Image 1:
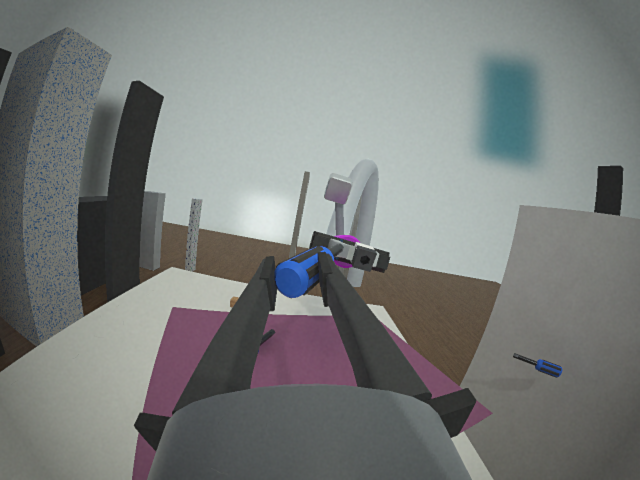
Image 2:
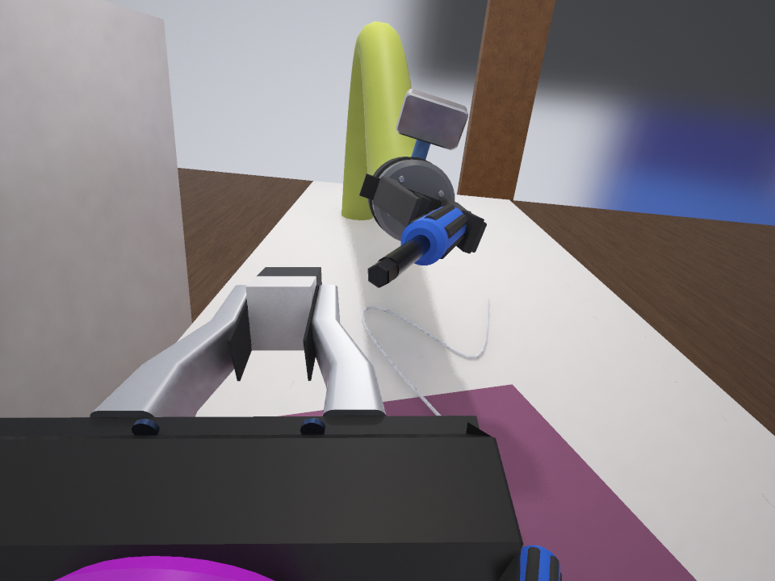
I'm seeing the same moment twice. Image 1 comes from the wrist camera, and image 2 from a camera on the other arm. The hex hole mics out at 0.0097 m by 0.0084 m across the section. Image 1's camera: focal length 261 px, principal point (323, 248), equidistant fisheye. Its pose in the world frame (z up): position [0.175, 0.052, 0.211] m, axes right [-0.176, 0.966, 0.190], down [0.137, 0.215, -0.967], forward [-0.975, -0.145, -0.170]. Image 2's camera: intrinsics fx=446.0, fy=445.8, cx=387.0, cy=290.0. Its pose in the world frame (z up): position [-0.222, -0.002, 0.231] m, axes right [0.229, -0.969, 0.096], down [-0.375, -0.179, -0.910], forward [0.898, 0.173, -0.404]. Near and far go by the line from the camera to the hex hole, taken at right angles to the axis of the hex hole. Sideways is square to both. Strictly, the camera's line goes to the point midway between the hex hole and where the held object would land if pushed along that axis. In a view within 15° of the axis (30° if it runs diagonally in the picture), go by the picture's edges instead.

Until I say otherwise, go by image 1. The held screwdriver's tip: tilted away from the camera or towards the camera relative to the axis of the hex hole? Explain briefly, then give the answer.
Tip at (339, 247)
50 mm back along its center line: (323, 258)
If it were straight, that would be at (344, 266)
The difference has a component of 14.2 px towards the camera
At about 1.17 px/mm, that's 14.2 / 1.17 = 12.1 mm
Its tail end leans asin(12.1 / 50) = 14° that way, so its tip points away from the camera
Final answer: away
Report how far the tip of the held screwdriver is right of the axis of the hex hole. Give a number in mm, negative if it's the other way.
-18.7
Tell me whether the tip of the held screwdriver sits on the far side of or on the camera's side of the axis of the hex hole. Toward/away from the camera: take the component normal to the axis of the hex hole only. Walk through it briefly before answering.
Image 1: tip at (339, 247), hex hole at (364, 260)
Image 2: tip at (377, 276), hex hole at (295, 295)
Let g be the gap along the axis, d the offset away from image 1's camera, and s the offset to the right in image 1
s ≈ -18.7 mm
In image 1 it looks -22.4 mm out along the axis: 0.38 g + 0.92 d + 0.08 s = -22.4
In image 2 it looks 20.9 mm out along the axis: 0.35 g - 0.93 d + 0.11 s = 20.9
Solving: g = 2.5 mm, d = -23.7 mm
Final answer: camera's side
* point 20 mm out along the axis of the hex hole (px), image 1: (368, 267)
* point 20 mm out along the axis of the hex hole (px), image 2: (304, 280)
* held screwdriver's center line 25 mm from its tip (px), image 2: (399, 259)
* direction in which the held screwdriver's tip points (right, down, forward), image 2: [-0.34, 0.30, -0.89]
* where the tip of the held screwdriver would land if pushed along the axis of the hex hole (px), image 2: (377, 278)
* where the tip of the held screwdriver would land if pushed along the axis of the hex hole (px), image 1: (339, 247)
